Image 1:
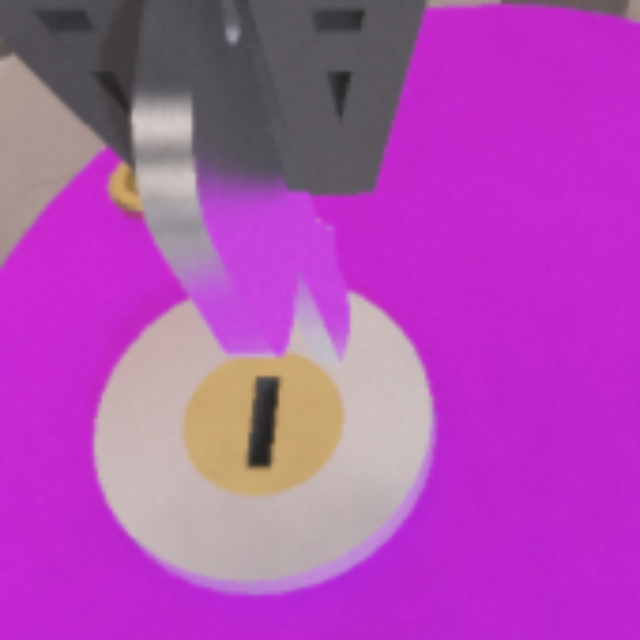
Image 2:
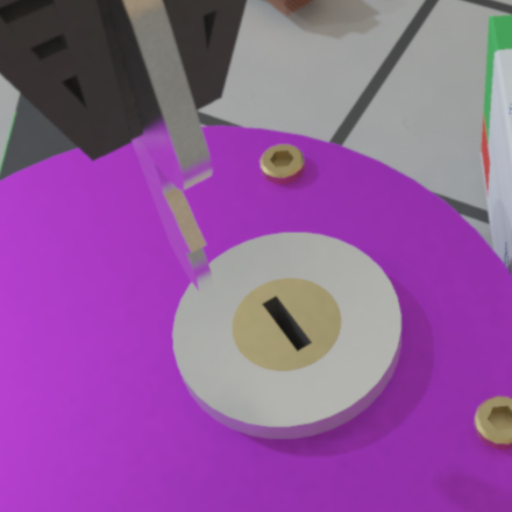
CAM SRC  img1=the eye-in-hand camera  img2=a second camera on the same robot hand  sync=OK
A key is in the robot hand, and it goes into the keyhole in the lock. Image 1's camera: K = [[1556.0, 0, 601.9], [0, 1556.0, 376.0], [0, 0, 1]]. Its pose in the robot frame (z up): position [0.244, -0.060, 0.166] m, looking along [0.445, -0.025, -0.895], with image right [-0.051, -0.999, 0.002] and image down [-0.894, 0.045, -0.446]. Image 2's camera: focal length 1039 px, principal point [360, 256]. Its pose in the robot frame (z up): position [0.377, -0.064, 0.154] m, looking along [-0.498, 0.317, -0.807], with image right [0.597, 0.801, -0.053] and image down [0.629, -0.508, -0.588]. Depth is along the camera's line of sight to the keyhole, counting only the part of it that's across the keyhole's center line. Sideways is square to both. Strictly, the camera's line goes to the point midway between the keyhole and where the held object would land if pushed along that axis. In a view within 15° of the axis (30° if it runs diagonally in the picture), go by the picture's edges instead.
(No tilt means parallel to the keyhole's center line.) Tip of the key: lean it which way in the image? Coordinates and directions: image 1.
Left
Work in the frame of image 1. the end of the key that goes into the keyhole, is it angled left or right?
right
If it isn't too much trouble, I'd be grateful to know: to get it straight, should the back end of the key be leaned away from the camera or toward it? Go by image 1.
Away
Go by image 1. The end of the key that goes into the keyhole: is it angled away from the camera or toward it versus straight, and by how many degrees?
Away from the camera, 6°
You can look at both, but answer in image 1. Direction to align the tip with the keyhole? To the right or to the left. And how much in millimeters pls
Left, 8.9 mm
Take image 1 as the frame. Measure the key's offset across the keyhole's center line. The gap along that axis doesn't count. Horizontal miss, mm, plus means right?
8.9 mm
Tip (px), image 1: [338, 325]
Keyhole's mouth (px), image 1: [263, 421]
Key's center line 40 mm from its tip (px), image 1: [229, 66]
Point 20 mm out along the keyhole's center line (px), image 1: [216, 318]
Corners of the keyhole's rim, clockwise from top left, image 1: [255, 376], [281, 376], [271, 468], [245, 468]
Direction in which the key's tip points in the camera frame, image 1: [0.00, 0.35, 0.94]
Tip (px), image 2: [201, 281]
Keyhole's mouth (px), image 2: [286, 323]
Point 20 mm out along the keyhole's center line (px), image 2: [268, 234]
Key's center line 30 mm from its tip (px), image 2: [130, 84]
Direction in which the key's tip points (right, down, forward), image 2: [0.11, 0.66, 0.75]
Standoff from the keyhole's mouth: 18.4 mm
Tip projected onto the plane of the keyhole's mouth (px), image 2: [225, 359]
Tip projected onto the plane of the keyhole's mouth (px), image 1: [367, 420]
